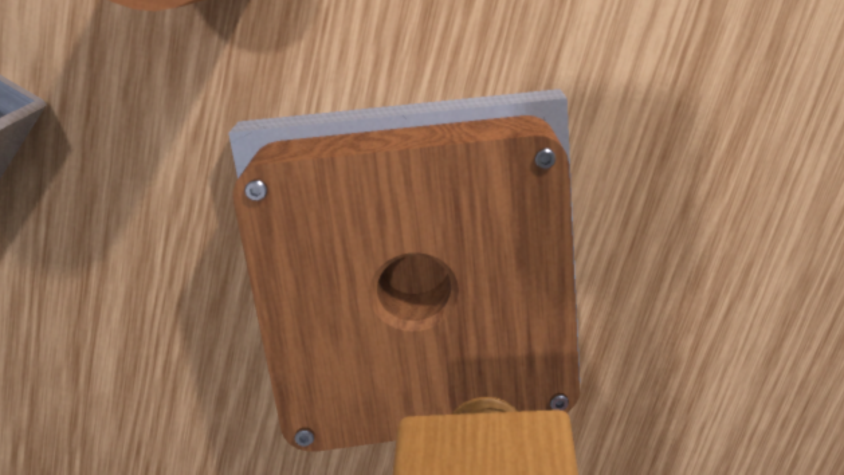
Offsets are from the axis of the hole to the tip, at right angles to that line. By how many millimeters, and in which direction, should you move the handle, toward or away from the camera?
13.4 mm toward the camera

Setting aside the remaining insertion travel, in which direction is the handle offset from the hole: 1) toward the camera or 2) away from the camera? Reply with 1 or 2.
2

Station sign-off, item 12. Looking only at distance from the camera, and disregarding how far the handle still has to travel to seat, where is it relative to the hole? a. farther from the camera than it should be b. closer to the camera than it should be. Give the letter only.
a

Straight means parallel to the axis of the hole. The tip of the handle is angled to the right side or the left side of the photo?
It is angled to the right side.

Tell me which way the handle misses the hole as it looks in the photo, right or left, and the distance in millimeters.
Right, 13.9 millimeters

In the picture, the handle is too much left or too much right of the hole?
Too much right
